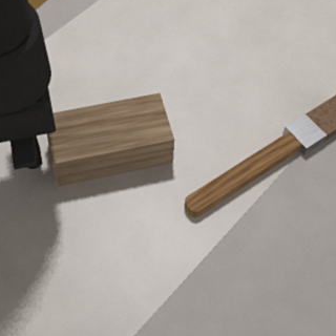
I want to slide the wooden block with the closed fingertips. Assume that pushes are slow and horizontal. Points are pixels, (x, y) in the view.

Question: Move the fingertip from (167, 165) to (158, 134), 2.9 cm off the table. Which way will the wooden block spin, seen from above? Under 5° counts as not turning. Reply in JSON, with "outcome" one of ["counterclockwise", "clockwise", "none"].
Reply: {"outcome": "counterclockwise"}
